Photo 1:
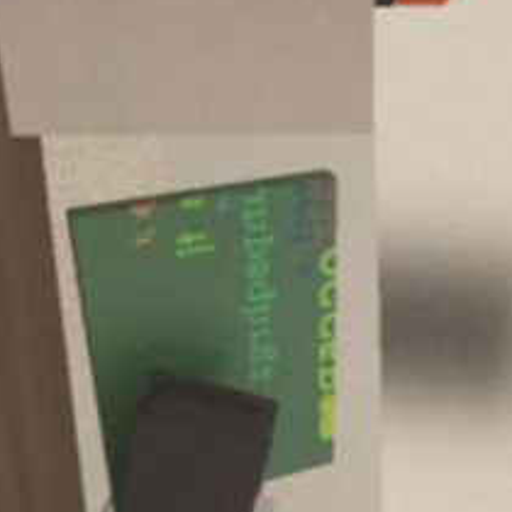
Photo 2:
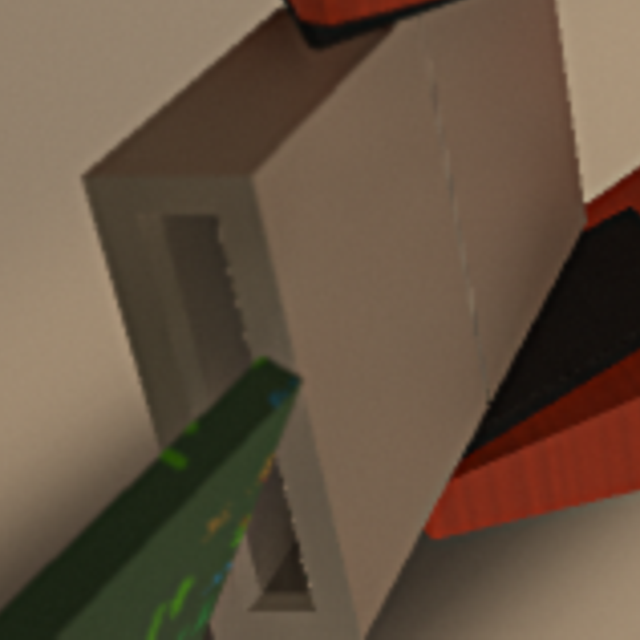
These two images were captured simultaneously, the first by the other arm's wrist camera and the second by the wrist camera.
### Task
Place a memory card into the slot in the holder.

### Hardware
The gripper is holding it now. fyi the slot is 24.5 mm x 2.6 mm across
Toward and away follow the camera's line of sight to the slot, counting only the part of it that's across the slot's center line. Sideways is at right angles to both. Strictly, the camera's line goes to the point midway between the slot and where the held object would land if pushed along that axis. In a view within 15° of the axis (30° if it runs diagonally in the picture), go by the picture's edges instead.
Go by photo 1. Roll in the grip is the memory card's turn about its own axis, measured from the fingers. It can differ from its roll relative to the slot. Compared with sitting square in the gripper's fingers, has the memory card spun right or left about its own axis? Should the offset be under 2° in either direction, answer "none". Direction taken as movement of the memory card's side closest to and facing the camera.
Right
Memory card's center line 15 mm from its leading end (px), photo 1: [218, 344]
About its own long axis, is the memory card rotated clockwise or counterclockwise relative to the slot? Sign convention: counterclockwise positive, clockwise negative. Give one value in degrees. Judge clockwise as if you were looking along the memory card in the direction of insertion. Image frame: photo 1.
-27.4
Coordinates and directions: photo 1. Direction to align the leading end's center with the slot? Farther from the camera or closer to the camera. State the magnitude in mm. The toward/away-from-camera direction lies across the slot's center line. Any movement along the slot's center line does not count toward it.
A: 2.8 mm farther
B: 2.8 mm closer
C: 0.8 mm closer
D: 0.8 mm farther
A
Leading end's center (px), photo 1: [207, 190]
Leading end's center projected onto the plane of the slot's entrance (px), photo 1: [203, 132]
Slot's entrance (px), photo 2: [232, 425]
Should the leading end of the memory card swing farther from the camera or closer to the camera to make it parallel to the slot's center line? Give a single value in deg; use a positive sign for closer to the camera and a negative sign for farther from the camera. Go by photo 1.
-10.6
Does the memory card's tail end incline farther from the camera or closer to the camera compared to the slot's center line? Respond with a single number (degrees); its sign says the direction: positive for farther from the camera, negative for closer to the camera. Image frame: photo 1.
10.6
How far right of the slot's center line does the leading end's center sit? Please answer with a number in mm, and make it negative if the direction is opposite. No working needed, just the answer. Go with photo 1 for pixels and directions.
0.4
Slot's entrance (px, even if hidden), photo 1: [199, 128]
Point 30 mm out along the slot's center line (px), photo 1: [220, 446]
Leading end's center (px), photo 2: [222, 532]
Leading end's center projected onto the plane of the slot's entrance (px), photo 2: [289, 437]
